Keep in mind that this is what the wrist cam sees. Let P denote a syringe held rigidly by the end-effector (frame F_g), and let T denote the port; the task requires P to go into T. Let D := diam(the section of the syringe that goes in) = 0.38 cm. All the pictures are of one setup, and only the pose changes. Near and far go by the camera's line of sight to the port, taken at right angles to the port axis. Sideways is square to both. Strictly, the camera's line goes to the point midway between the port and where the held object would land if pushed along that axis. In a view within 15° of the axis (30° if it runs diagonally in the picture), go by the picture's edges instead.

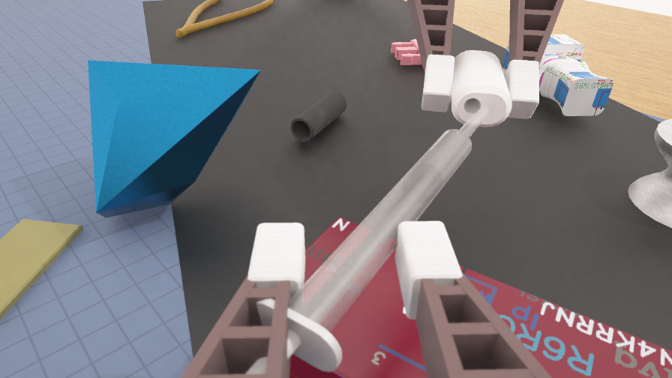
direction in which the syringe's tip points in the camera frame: [0.54, -0.50, 0.67]

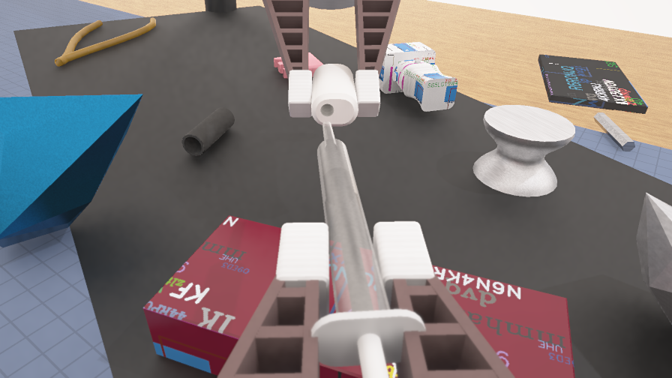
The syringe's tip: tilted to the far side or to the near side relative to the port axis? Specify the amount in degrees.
5° to the far side
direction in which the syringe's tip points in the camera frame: [-0.08, -0.46, 0.88]

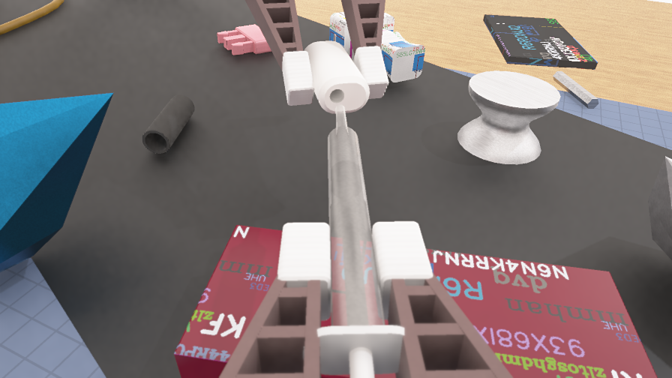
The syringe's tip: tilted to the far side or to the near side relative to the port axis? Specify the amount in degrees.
8° to the far side
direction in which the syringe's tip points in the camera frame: [-0.02, -0.54, 0.84]

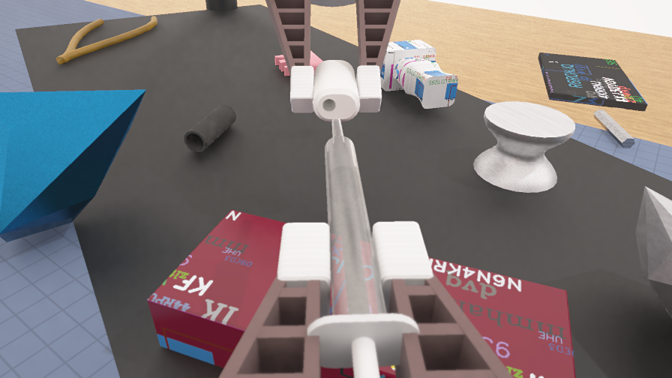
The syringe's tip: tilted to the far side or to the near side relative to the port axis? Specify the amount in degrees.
4° to the far side
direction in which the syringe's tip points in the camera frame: [-0.04, -0.48, 0.88]

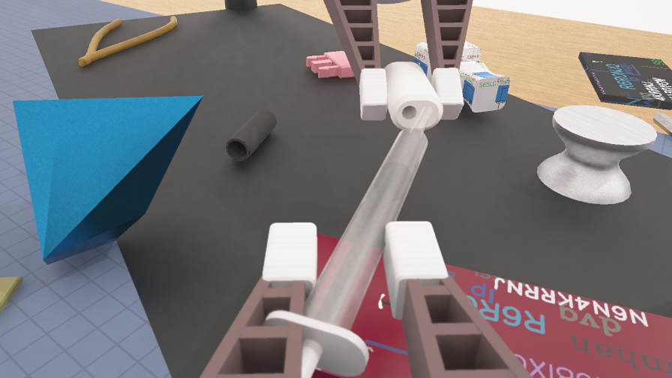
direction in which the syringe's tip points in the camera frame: [0.34, -0.52, 0.78]

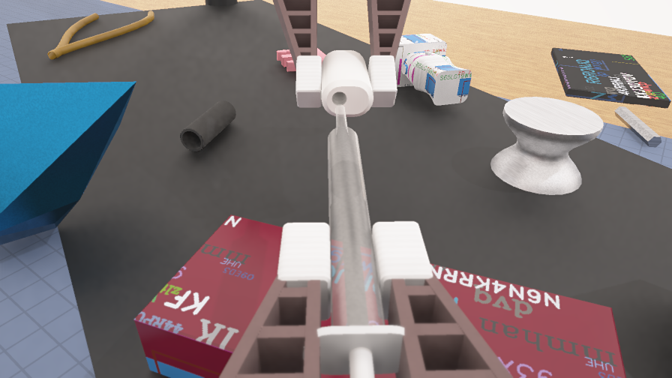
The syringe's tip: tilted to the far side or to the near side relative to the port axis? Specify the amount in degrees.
0°
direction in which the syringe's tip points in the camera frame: [-0.02, -0.54, 0.84]

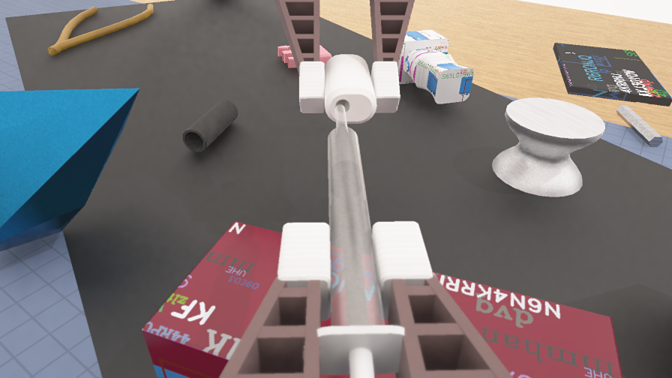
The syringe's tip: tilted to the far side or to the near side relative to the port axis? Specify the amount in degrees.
1° to the far side
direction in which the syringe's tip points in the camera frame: [-0.02, -0.54, 0.84]

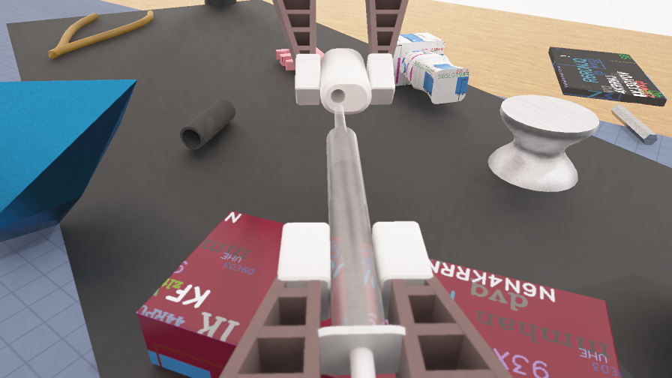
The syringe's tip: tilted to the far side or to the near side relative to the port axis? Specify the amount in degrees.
0°
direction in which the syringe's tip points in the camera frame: [-0.03, -0.54, 0.84]
